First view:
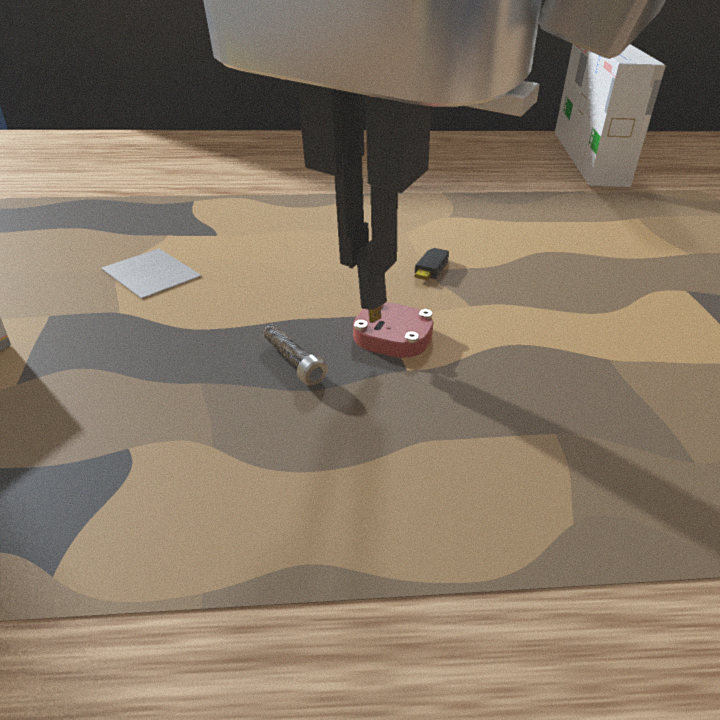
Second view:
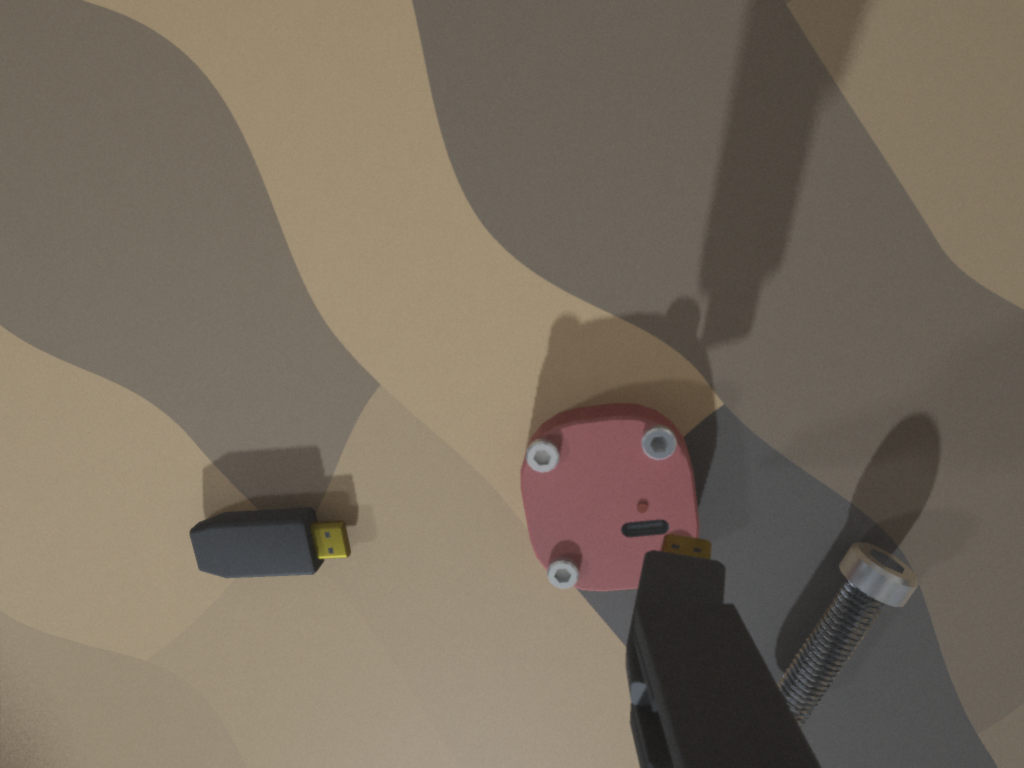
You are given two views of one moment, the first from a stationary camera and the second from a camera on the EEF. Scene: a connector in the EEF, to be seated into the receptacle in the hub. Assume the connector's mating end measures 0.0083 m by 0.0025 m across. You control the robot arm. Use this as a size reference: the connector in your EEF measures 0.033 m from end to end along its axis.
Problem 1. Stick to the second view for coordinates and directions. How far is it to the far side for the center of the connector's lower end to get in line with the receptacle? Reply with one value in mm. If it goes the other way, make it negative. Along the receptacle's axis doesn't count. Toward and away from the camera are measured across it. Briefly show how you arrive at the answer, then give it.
The second view: tip at x=687, y=541, receptacle at x=645, y=528
The first view: tip at x=375, y=320, receptacle at x=379, y=325
Let g be the gap along the axis, d the offset away from the second view's camera, and s the offset to the right in the second view
s ≈ 7.2 mm
In the second view it looks 2.6 mm out along the axis: 0.47 g + 0.88 d - 0.05 s = 2.6
In the first view it looks 2.2 mm out along the axis: 0.84 g + 0.17 d - 0.52 s = 2.2
Solving: g = 7.2 mm, d = -0.5 mm
Final answer: 0.5

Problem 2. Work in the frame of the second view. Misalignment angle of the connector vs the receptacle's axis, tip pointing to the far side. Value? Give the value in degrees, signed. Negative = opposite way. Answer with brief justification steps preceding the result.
Tip at x=687, y=541
10 mm back along its center line: x=682, y=581
If it were straight, that would be at x=693, y=571
The difference has a component of 10.5 px to the far side
At about 5.42 px/mm, that's 10.5 / 5.42 = 1.9 mm
Its tail end leans asin(1.9 / 10) = 11° that way, so its tip points to the near side
Final answer: -11

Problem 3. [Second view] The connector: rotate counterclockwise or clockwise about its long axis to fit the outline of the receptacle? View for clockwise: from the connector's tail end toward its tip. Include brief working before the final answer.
Across its tip, its midline runs from x=664, y=537 to x=711, y=544
Matched to the receptacle, that would run from x=664, y=540 to x=711, y=541
So it's rolled about 10° clockwise
Final answer: Counterclockwise

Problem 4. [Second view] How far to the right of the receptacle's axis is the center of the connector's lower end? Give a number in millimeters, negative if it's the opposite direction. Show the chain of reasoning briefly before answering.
Tip at x=687, y=541, receptacle at x=645, y=528
Gap along the axis ≈ 7.0 mm
Pushed straight in, it lands at x=683, y=522
Its miss has a component of 39.1 px right
Scale that way ≈ 5.46 px/mm
Offset = 39.1 / 5.46 = 7.2 mm
Final answer: 7.2

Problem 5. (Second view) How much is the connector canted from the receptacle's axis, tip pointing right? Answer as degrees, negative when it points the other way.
12

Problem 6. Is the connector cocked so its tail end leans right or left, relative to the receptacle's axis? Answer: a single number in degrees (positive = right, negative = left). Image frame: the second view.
-12
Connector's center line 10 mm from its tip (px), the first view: x=373, y=298
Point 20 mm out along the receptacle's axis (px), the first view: x=381, y=287
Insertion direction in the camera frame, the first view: [-0.02, 0.81, 0.59]
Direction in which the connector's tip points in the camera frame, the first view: [0.09, 0.93, 0.35]
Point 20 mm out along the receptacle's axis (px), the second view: x=650, y=587
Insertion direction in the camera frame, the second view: [0.13, -0.28, 0.95]
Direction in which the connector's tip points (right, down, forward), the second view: [0.29, -0.49, 0.82]
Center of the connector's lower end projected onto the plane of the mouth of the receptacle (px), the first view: x=375, y=333
